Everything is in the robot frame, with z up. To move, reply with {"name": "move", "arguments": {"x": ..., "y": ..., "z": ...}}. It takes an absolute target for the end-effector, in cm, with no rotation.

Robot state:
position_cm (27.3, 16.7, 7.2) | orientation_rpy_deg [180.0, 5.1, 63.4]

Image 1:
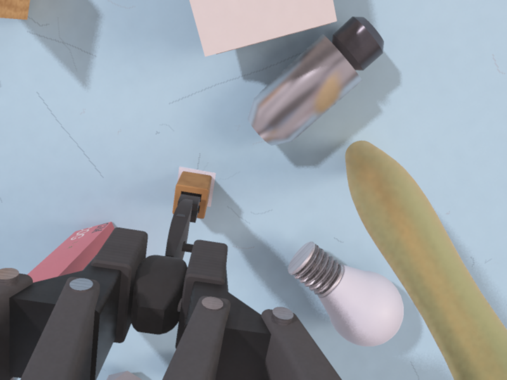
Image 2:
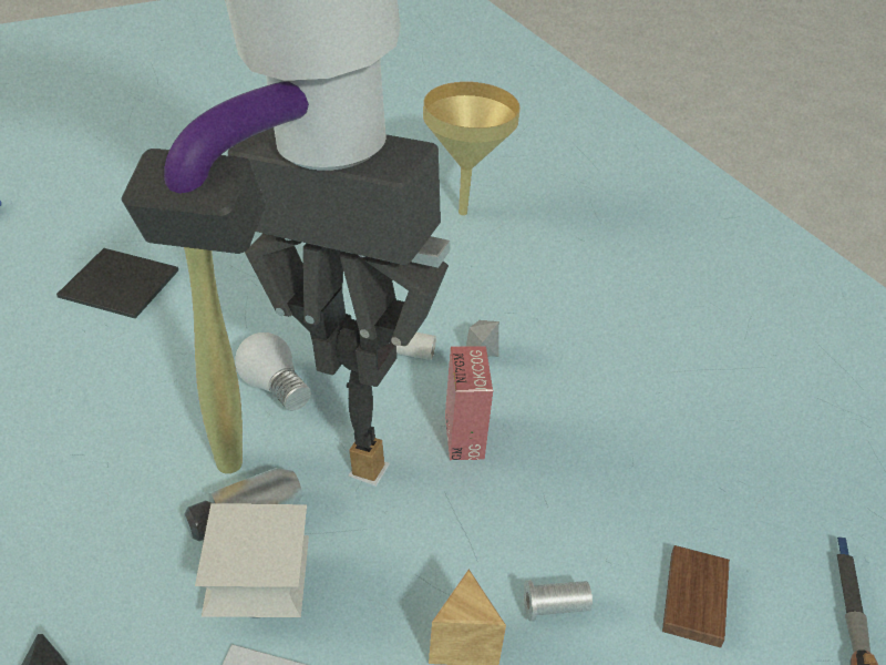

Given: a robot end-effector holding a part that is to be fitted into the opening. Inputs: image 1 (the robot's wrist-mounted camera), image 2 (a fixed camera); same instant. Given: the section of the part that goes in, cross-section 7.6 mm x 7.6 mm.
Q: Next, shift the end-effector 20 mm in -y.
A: {"name": "move", "arguments": {"x": 27.3, "y": 14.7, "z": 7.2}}
